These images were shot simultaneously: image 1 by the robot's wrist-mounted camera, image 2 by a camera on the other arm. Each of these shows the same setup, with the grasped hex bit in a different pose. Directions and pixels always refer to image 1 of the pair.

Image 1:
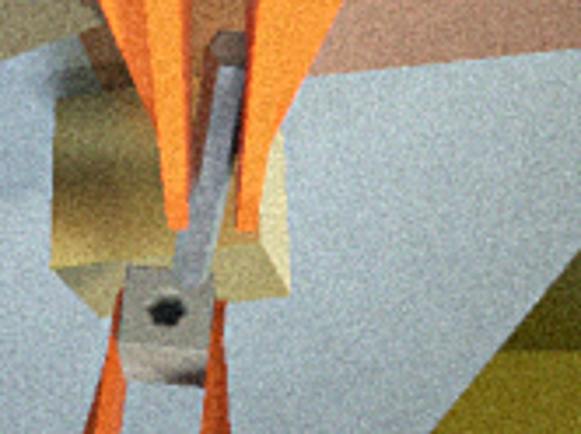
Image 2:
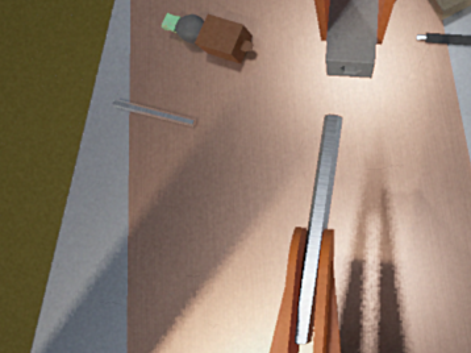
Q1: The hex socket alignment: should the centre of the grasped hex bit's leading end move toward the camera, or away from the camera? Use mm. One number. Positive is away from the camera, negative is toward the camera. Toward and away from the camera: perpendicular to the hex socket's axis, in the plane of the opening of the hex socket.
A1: -1

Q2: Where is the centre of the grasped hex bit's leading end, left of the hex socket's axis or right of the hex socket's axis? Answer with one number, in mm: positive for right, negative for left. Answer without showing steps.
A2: +4

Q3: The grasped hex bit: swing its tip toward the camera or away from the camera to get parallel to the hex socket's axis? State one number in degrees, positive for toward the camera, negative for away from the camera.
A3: -3
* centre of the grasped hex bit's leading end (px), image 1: [190, 274]
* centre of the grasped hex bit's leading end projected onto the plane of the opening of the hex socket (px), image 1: [190, 303]
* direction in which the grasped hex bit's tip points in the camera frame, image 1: [-0.11, 0.32, 0.94]
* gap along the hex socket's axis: 14 mm

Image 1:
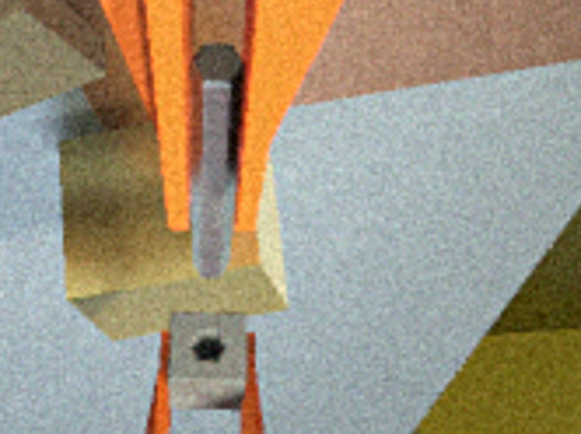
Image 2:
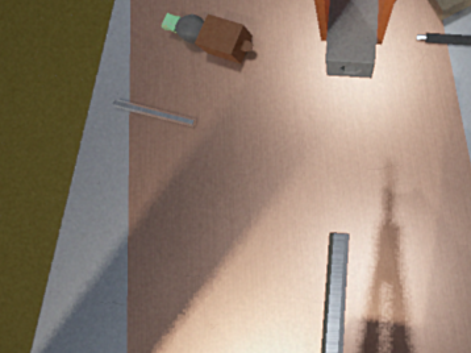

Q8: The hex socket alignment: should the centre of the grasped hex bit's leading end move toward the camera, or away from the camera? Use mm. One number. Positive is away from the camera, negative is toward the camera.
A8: 0

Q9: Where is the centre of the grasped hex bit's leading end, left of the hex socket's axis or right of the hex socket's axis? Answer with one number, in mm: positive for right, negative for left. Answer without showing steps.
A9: 0

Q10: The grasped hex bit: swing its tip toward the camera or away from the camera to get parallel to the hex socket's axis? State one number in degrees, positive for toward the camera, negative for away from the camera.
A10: 0
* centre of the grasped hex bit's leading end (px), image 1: [210, 263]
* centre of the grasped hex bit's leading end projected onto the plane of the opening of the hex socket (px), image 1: [208, 346]
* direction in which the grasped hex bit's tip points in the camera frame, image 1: [-0.03, 0.26, 0.96]
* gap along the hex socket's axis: 46 mm
